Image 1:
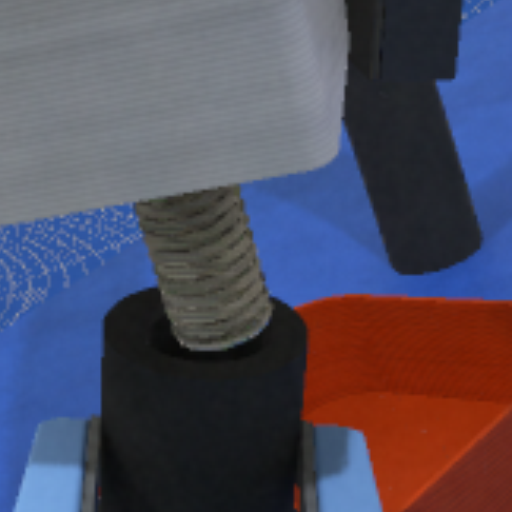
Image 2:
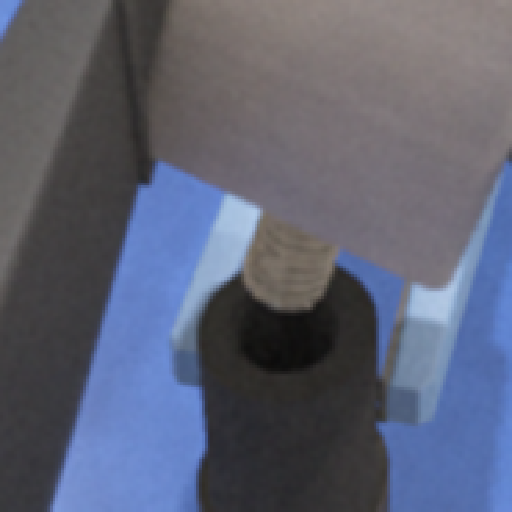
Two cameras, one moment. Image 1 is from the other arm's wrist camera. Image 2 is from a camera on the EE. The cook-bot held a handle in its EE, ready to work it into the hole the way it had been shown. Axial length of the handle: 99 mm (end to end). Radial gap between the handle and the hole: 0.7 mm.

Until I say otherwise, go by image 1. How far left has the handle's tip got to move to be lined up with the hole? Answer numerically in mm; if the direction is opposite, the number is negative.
1.7
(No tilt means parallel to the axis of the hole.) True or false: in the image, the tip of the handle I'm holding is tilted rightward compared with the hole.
True
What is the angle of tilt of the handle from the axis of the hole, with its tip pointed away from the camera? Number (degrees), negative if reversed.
4
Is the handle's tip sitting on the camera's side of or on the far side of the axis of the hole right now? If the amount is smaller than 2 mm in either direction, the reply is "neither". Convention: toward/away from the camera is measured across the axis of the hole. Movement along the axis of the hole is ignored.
Camera's side
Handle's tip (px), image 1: (223, 323)
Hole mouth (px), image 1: (205, 328)
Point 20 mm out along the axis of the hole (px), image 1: (214, 135)
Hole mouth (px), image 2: (288, 323)
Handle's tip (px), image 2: (283, 276)
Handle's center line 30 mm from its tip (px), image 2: (360, 66)
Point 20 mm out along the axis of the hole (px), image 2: (282, 180)
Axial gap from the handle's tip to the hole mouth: 2.7 mm
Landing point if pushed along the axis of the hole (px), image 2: (283, 294)
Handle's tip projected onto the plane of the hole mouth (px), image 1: (222, 348)
